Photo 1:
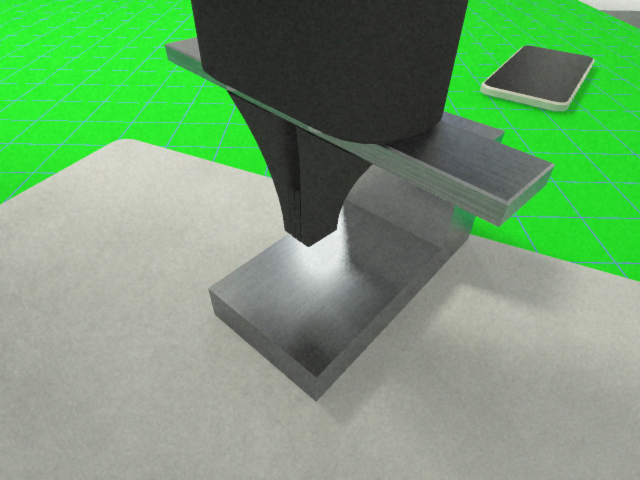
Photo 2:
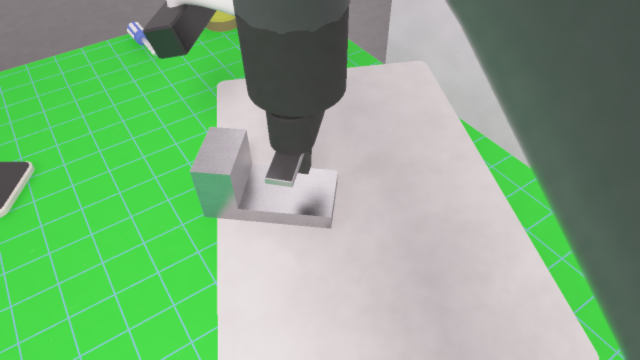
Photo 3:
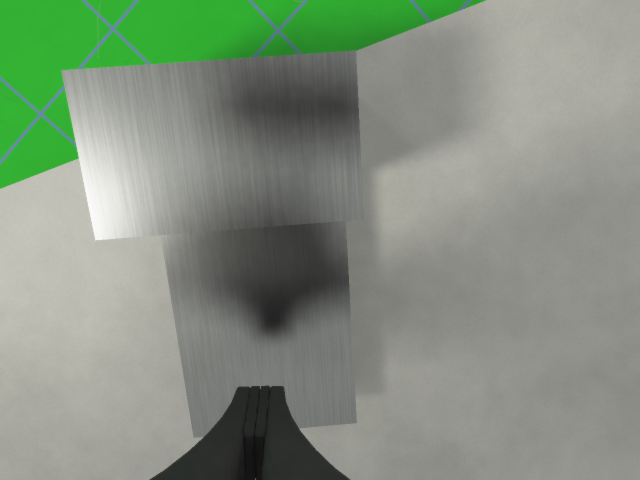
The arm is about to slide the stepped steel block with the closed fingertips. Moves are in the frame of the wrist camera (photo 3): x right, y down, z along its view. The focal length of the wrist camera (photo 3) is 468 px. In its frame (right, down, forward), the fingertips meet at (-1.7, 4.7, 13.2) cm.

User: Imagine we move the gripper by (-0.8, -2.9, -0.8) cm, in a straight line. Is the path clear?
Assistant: Yes

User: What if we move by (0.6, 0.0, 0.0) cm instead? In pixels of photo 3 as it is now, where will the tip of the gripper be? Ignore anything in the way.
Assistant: (283, 407)

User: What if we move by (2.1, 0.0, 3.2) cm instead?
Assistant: (333, 373)

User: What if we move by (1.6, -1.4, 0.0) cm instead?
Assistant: (317, 358)

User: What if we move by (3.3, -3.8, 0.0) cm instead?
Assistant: (378, 271)

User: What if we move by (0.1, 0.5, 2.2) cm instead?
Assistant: (271, 398)

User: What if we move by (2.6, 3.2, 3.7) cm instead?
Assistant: (345, 458)

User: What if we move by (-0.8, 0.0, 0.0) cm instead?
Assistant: (231, 407)

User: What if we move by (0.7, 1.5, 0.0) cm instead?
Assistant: (287, 459)
